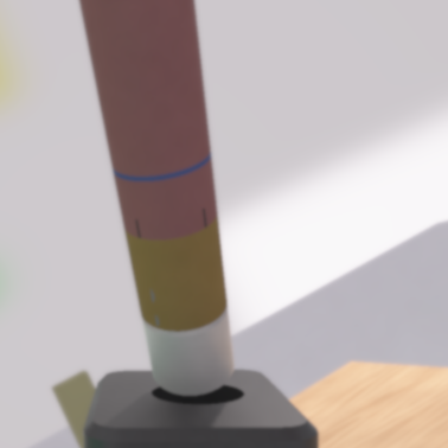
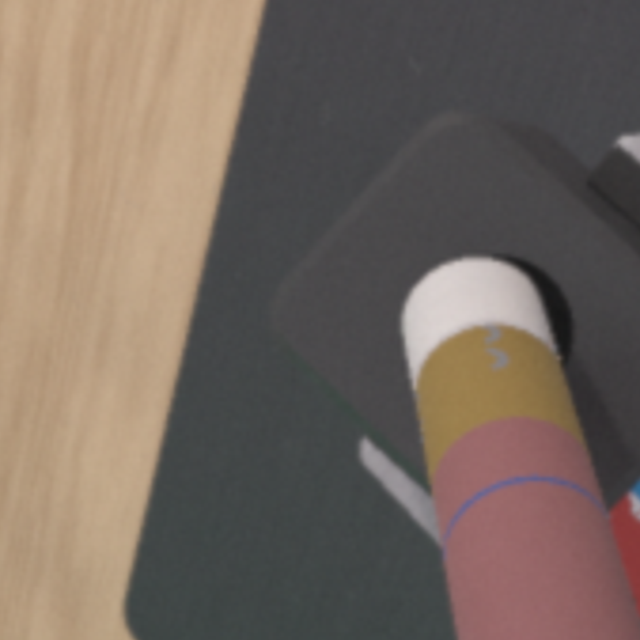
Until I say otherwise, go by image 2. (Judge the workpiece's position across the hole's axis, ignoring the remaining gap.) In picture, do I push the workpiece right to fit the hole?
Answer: Yes
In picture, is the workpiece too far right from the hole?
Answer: No
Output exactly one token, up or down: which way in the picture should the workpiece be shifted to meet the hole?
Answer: down
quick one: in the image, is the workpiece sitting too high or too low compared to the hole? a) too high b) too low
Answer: a
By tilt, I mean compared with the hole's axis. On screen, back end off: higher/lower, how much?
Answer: Lower, 25°
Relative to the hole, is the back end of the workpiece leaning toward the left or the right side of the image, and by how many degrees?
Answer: Toward the right side, 15 degrees
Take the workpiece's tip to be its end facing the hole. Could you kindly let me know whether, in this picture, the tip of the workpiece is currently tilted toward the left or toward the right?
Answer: The tip is tilted toward the left.
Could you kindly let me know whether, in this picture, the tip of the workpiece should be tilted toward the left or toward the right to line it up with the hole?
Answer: The tip should be tilted toward the right.
